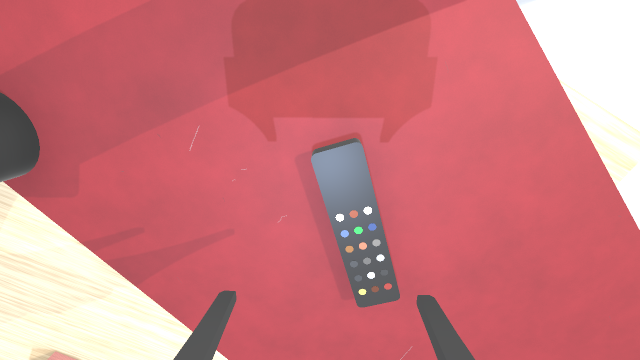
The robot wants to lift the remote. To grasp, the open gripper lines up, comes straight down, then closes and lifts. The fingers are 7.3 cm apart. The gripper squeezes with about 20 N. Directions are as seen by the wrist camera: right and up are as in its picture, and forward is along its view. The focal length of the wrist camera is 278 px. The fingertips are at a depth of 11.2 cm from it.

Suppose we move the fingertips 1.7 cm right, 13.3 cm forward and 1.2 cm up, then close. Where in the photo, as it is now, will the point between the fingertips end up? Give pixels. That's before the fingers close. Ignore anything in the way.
[341, 219]

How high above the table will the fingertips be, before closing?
0.7 cm

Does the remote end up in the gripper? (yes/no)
yes
